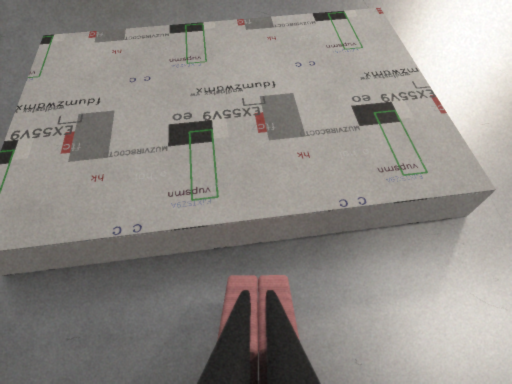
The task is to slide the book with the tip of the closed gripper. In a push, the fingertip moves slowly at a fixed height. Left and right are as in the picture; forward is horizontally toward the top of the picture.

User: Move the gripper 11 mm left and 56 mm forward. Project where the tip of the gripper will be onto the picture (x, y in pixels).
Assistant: (233, 167)

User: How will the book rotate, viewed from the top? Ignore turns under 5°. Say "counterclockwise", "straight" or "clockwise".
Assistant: straight
